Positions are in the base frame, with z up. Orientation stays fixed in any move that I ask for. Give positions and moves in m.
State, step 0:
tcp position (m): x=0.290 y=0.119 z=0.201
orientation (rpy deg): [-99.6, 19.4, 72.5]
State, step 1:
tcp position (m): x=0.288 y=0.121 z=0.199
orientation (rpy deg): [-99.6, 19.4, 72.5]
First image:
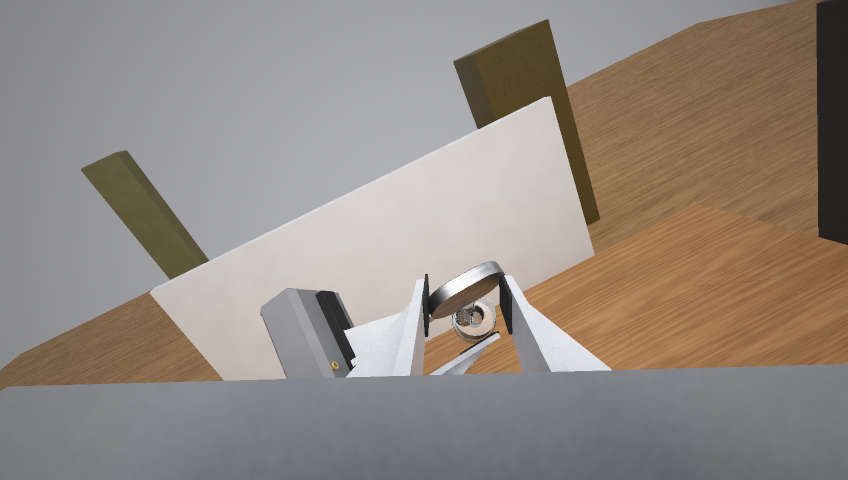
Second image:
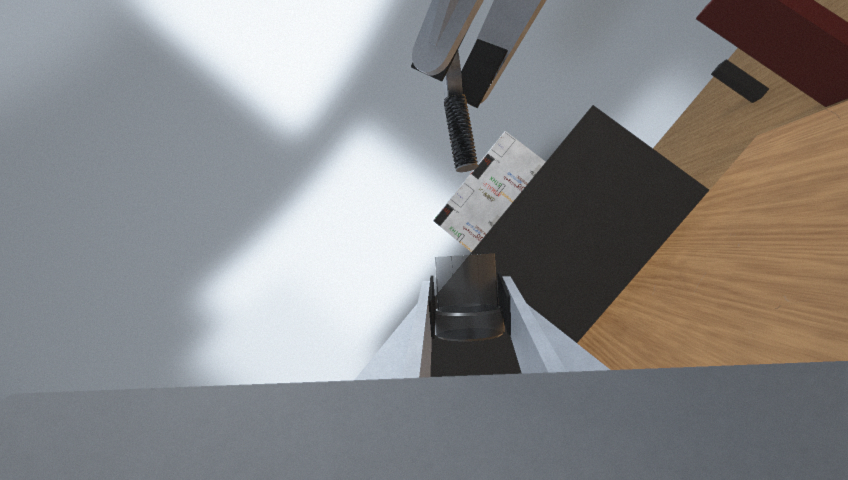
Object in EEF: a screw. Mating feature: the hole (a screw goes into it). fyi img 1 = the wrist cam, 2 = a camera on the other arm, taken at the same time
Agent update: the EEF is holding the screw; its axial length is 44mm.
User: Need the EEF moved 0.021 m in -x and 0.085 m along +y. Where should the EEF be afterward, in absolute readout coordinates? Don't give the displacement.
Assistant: x=0.267 y=0.206 z=0.199
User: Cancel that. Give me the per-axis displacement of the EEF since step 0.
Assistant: x=-0.002 y=0.002 z=-0.002
